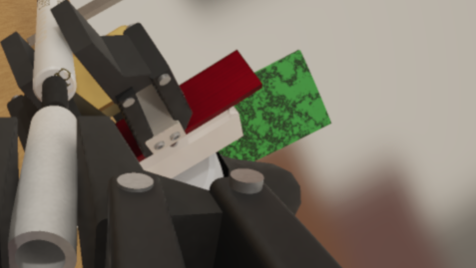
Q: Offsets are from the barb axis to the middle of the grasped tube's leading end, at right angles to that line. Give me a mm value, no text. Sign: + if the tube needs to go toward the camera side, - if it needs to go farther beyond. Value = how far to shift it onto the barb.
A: -2.4
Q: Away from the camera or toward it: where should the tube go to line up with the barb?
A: Away from it
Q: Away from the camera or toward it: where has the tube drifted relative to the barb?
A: Toward it
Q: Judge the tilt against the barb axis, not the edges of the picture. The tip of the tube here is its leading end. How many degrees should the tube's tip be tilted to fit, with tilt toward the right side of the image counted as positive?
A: -3°
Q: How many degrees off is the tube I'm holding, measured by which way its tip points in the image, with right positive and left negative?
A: 3°
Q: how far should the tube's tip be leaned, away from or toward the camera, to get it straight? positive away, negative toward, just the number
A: -5°
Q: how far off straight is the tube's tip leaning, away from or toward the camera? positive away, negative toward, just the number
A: +5°
